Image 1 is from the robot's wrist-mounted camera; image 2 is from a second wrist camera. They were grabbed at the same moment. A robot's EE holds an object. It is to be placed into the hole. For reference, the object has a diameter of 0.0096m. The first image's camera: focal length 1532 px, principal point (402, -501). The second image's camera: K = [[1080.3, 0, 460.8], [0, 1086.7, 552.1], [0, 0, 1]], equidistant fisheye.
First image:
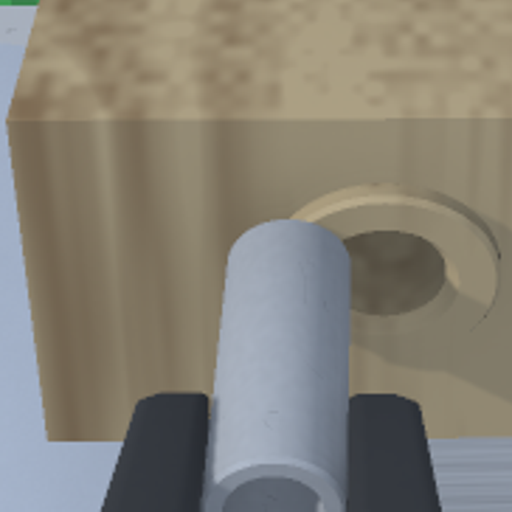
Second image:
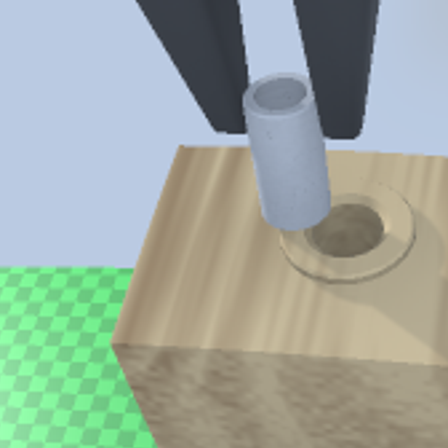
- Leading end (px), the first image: (289, 266)
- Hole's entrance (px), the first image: (384, 284)
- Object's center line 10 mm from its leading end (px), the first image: (281, 382)
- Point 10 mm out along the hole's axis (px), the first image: (385, 405)
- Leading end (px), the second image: (296, 206)
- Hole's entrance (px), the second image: (347, 224)
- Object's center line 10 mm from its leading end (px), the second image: (288, 150)
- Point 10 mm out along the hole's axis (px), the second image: (340, 172)
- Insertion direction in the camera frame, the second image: [0.00, 0.42, 0.91]
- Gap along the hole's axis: 0.4 mm
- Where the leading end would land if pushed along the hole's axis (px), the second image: (296, 208)
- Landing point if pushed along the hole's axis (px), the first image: (289, 261)

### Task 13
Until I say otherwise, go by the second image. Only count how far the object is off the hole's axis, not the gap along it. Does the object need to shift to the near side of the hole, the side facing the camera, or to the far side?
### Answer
near

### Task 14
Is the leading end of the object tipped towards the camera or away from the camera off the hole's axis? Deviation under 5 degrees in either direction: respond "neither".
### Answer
neither

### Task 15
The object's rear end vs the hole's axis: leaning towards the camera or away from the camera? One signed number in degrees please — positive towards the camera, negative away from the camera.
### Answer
-3

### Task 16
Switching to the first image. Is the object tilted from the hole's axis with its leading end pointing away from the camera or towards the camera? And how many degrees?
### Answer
3 degrees away

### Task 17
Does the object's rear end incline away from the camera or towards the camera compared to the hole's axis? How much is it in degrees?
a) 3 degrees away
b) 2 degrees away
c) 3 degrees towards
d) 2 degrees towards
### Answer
c
